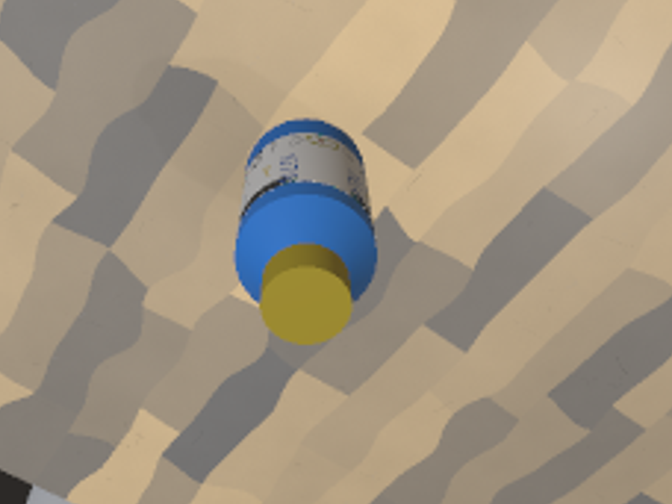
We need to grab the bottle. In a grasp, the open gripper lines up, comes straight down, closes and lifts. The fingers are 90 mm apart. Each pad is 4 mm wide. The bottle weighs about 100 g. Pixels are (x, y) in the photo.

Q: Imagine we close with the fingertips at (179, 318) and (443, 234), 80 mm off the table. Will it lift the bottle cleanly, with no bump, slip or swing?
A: Yes.
